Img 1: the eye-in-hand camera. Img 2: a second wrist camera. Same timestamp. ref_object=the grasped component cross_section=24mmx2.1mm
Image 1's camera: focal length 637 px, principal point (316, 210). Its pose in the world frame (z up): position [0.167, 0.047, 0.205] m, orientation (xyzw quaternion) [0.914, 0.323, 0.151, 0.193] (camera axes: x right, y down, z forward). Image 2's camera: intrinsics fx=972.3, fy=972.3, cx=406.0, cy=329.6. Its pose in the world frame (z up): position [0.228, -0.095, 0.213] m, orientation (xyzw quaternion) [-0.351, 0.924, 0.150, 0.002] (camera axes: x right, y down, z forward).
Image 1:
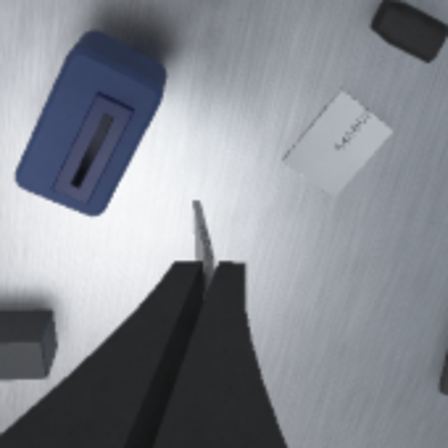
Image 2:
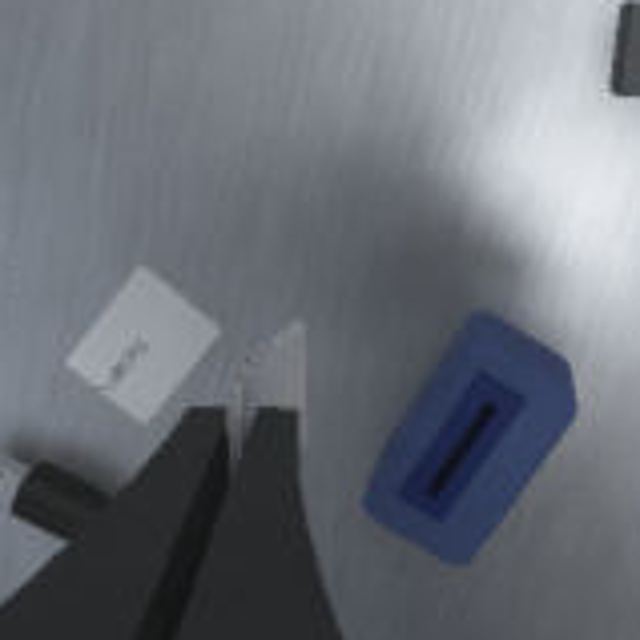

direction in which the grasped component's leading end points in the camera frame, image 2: [0.22, -0.28, 0.93]
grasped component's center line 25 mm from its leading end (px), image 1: (208, 286)
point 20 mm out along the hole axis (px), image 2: (454, 493)
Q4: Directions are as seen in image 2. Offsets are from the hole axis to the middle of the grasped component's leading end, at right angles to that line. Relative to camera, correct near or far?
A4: Far
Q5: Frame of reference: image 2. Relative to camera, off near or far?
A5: Near
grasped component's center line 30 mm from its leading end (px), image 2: (238, 446)
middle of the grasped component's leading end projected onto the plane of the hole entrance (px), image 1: (198, 208)
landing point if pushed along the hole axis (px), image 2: (320, 352)
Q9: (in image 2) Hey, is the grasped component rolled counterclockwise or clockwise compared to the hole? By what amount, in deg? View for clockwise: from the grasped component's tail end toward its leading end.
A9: counterclockwise, 29°
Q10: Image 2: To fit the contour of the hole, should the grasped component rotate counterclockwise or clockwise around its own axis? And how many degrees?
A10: clockwise, 29°
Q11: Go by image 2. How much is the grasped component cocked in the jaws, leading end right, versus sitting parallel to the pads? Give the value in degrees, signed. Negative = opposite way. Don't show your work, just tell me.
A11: 14
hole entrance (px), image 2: (460, 451)
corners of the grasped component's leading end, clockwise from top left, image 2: (295, 320), (306, 321), (306, 443), (295, 442)
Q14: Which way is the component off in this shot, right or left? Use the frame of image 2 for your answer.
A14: It's off to the left.
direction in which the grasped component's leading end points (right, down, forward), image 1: [-0.26, -0.43, 0.86]
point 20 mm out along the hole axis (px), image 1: (79, 180)
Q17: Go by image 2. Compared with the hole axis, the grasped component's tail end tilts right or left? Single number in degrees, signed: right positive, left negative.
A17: -6
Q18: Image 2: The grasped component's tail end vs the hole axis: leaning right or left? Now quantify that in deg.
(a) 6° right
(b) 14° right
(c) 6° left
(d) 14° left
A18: c
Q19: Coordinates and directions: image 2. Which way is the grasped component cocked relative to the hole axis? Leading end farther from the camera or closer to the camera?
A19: closer
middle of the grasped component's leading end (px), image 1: (198, 238)
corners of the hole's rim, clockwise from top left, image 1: (104, 112), (114, 117), (79, 188), (69, 184)
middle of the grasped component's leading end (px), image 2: (301, 383)
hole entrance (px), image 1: (91, 151)
